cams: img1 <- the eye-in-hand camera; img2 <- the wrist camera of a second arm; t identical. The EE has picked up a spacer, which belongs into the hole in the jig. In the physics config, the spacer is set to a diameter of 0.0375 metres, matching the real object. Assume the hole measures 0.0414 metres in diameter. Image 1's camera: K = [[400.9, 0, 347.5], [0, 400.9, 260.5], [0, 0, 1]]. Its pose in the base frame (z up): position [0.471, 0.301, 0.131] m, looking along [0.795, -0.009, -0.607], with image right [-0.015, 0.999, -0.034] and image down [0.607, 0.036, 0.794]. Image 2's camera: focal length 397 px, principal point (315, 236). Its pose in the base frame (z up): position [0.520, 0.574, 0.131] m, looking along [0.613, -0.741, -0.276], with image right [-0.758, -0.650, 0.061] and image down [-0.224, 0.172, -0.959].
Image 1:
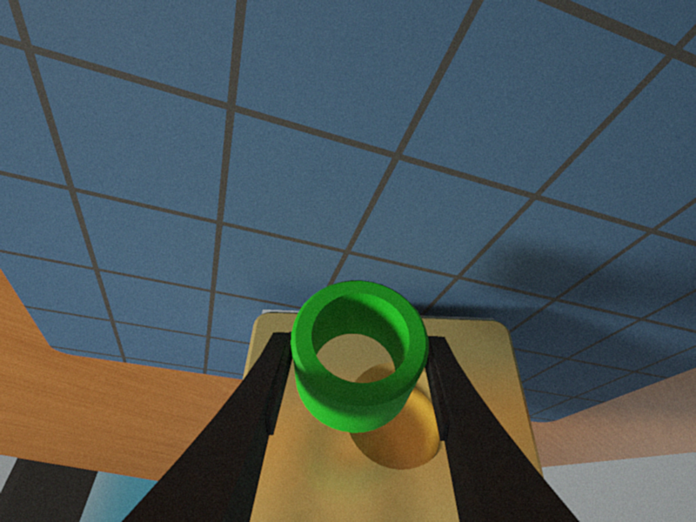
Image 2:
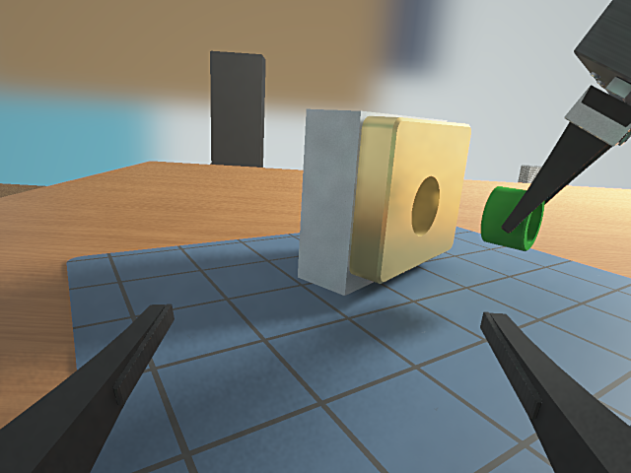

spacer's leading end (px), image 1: (354, 371)
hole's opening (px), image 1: (397, 411)
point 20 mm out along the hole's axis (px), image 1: (403, 394)
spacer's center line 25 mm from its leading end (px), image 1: (360, 335)
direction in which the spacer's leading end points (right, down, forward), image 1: [-0.06, 0.61, 0.79]
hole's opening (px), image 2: (426, 206)
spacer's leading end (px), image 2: (492, 214)
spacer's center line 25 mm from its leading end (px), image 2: (533, 222)
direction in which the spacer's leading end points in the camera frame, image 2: [-0.73, -0.23, 0.64]
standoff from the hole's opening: 38.3 mm
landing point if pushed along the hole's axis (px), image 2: (437, 204)
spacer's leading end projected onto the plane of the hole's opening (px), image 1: (351, 408)
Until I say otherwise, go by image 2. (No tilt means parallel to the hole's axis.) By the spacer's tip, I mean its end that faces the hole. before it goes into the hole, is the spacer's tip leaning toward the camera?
no
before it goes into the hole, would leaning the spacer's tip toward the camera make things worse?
no
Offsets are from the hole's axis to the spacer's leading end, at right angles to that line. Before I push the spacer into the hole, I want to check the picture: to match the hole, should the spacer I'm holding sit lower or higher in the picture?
lower
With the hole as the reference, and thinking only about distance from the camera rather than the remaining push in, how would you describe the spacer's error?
Further from the camera than the target
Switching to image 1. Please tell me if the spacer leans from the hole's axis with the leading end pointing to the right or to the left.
left
